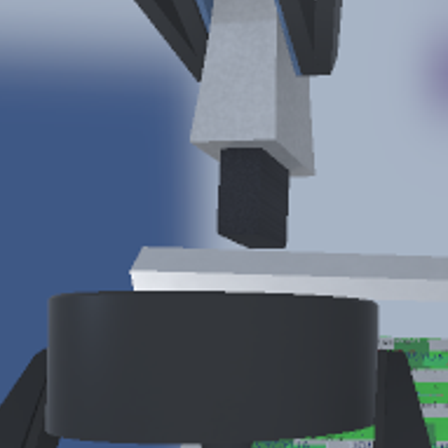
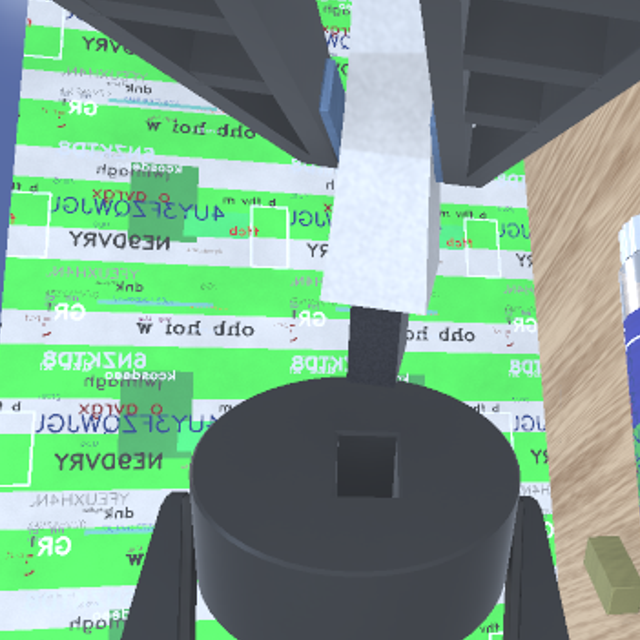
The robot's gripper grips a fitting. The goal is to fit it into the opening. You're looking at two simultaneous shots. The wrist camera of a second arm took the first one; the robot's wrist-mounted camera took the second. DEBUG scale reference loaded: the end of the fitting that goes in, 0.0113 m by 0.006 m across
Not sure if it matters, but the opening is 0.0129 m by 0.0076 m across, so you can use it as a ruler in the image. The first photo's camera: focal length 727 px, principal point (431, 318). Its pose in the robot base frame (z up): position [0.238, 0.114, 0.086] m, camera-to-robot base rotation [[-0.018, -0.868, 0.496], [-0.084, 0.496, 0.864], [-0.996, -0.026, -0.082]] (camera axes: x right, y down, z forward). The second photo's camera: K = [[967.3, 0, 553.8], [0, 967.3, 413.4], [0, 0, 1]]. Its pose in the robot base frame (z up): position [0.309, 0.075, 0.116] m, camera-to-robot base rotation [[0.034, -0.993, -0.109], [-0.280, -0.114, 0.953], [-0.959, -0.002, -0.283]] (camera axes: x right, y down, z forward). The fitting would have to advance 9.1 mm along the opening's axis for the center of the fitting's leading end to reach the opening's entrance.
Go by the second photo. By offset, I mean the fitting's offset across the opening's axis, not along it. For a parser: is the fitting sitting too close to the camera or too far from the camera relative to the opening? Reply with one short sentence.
It is too far from the camera.
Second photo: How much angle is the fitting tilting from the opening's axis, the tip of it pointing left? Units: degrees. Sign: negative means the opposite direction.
1
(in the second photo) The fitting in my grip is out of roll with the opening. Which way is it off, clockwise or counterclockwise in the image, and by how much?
Clockwise, by 9°.
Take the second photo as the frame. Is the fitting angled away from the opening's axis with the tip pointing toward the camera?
Yes
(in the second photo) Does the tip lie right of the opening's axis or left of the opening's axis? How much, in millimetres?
Right, 0.6 mm
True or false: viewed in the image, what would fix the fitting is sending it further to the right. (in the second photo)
False
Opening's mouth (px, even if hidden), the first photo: (228, 301)
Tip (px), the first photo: (253, 241)
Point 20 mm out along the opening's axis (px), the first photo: (230, 150)
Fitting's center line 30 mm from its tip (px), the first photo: (262, 42)
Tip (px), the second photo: (377, 365)
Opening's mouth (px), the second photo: (367, 462)
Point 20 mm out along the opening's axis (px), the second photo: (374, 325)
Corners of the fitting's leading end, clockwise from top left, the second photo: (361, 343), (404, 349), (394, 388), (347, 382)
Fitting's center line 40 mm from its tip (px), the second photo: (401, 43)
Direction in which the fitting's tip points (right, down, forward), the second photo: [-0.16, 0.85, 0.50]
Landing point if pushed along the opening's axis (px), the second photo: (374, 422)
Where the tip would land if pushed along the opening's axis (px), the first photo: (252, 304)
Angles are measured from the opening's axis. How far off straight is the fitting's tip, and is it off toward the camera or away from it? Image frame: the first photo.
3°, toward the camera
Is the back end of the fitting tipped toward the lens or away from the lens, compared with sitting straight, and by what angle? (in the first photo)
Away from the lens, 3°
